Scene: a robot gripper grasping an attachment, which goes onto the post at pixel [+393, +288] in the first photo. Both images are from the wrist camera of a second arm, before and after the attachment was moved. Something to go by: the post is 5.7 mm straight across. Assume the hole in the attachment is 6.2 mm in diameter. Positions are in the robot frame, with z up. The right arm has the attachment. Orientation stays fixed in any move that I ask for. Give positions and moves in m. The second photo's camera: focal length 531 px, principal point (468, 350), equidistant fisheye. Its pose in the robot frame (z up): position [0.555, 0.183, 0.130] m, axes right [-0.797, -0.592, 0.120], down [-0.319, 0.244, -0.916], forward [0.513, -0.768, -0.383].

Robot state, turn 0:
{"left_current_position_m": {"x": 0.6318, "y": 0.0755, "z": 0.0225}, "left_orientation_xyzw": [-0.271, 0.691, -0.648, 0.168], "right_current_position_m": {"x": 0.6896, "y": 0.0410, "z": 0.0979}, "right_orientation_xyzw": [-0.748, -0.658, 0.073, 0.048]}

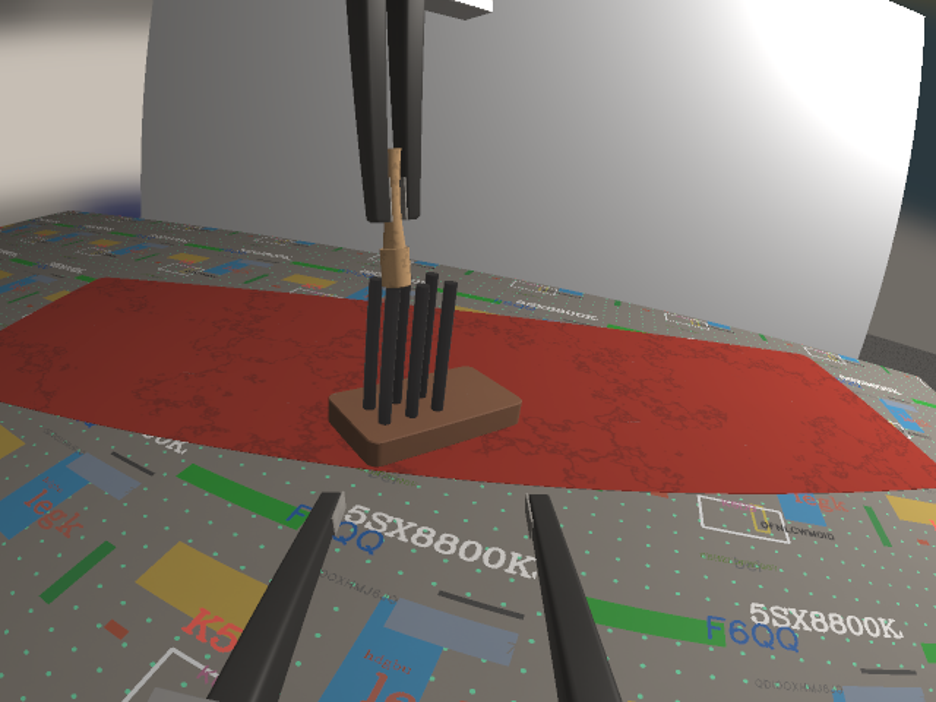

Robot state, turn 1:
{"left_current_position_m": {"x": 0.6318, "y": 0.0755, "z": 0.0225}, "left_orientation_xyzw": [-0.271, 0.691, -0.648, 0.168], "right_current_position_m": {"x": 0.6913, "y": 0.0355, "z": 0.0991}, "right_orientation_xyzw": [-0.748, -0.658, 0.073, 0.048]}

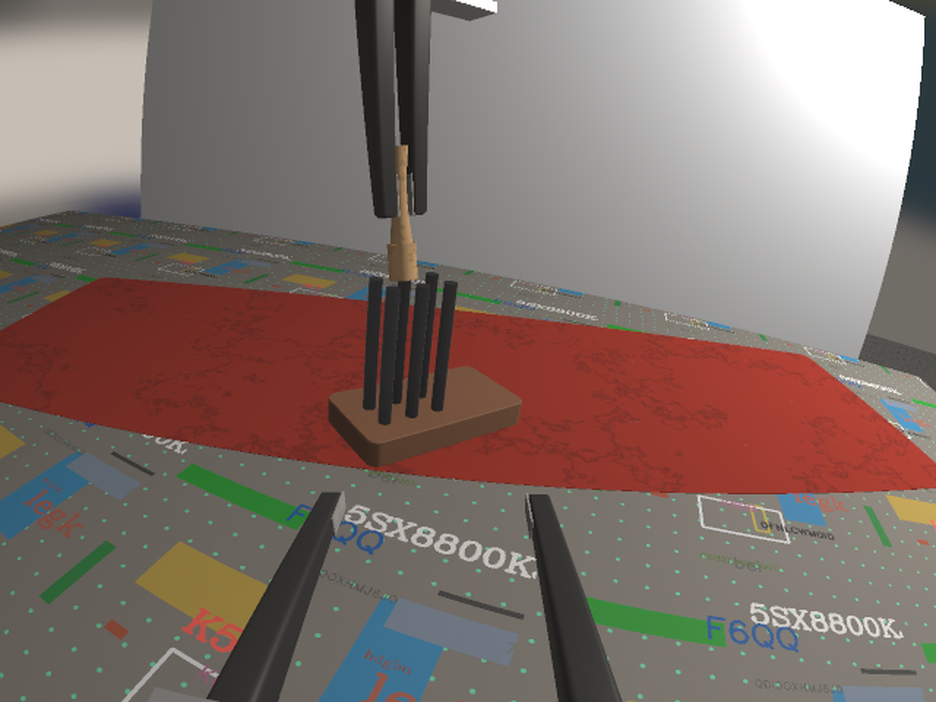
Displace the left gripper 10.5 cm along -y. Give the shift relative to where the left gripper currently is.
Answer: {"x": 0.0000, "y": -0.1050, "z": 0.0000}

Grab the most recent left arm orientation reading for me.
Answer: [-0.271, 0.691, -0.648, 0.168]
